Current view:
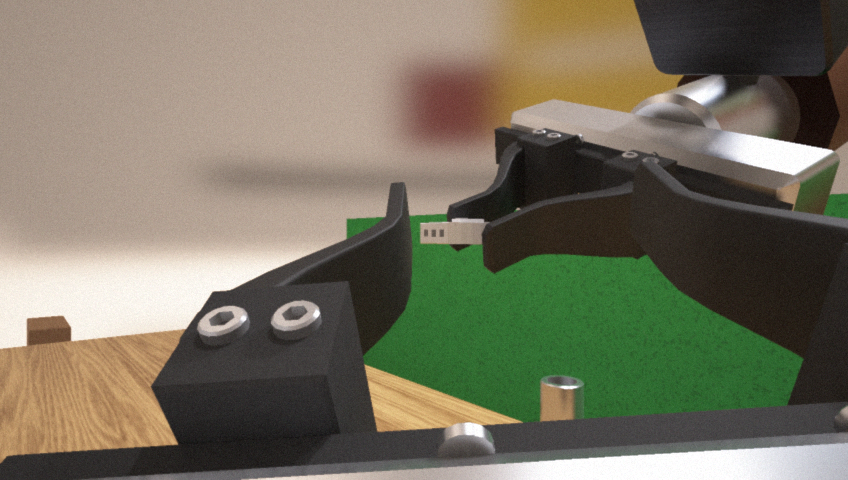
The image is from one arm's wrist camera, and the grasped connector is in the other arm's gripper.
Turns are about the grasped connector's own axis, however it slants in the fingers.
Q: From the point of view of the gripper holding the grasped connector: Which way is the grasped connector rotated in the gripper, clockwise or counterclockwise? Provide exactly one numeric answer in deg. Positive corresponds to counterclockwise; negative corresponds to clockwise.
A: -20
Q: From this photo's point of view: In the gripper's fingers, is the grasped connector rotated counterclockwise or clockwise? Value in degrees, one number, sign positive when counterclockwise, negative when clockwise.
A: 20
